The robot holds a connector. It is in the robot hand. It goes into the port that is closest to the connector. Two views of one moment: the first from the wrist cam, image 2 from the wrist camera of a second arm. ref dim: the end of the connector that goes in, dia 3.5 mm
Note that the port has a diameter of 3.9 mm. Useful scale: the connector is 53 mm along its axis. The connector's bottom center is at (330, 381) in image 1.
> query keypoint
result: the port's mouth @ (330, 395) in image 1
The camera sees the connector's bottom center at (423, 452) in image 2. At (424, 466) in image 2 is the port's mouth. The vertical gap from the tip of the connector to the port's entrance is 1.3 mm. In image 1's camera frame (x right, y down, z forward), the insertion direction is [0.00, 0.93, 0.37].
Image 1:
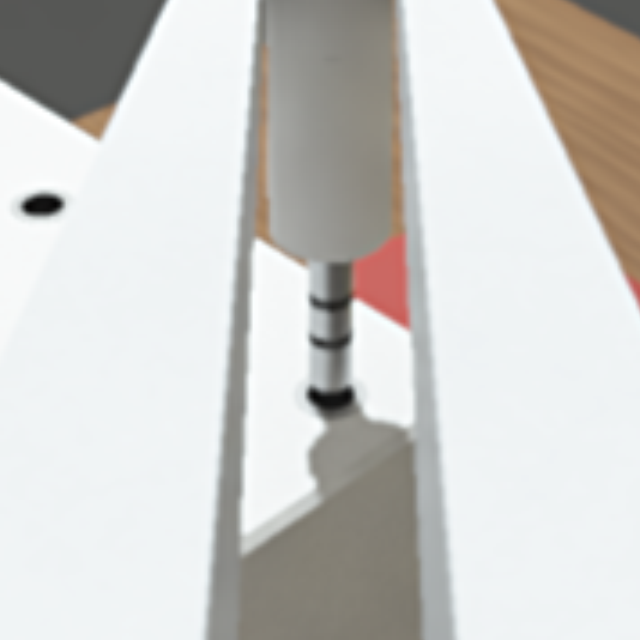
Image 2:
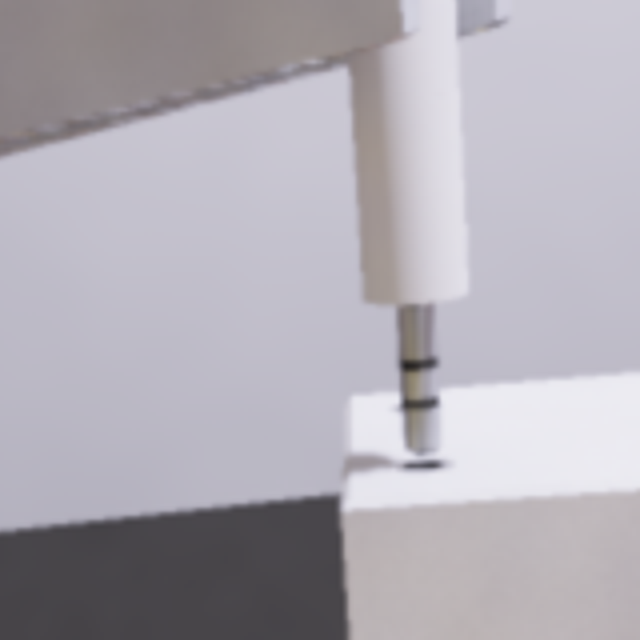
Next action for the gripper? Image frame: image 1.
It's lined up and straight, so slide it straight in.
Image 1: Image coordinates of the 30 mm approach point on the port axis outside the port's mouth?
(330, 53)
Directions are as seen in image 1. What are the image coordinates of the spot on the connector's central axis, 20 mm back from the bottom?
(330, 157)
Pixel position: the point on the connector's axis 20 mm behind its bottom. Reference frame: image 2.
(411, 227)
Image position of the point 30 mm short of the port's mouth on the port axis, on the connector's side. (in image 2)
(406, 123)
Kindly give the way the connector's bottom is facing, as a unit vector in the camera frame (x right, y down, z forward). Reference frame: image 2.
[0.11, 0.94, 0.31]
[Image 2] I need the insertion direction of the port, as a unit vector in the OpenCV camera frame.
[0.11, 0.94, 0.31]
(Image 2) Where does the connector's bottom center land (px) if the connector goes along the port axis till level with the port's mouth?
(424, 465)
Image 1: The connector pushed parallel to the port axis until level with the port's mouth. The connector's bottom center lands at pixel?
(330, 395)
